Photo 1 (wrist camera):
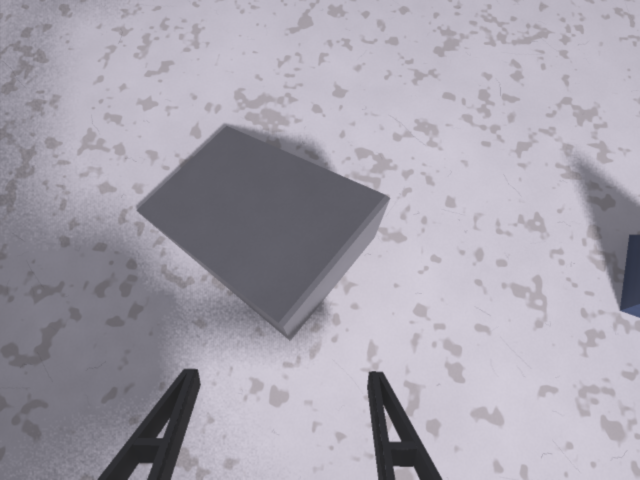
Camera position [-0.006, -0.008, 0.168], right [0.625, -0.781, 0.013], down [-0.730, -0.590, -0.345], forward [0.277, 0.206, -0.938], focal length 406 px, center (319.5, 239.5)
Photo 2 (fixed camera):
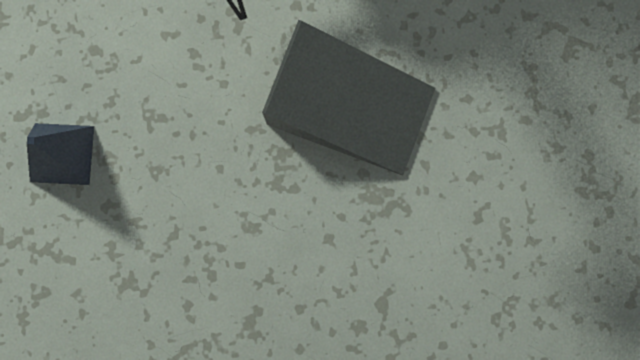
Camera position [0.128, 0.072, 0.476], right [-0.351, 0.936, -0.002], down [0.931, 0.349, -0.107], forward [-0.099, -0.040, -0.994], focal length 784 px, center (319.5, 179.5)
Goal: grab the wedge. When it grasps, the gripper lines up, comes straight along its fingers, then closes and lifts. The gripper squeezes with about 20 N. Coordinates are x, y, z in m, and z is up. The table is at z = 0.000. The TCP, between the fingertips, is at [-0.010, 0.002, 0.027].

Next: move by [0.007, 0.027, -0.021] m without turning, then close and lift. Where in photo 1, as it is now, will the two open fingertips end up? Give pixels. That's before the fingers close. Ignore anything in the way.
[177, 318] and [317, 320]

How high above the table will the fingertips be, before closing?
0.007 m

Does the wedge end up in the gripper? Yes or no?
No

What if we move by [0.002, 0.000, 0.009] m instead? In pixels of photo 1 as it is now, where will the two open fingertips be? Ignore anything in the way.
[195, 371] and [374, 374]
